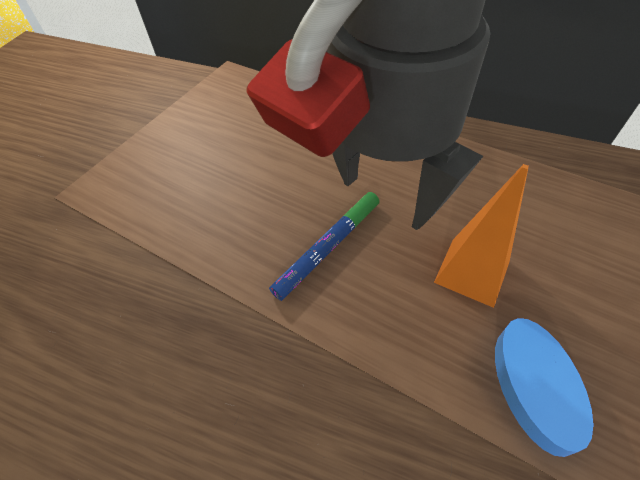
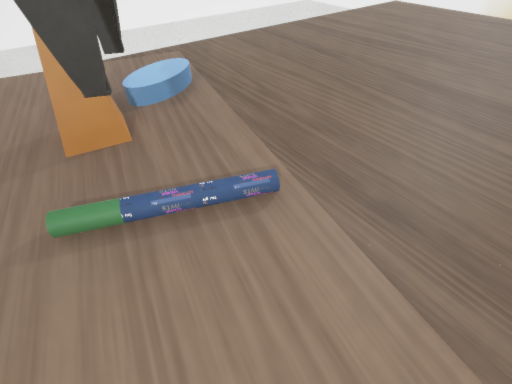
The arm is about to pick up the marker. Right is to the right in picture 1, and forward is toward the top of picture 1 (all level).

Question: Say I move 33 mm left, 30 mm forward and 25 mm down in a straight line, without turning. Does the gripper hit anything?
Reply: No.
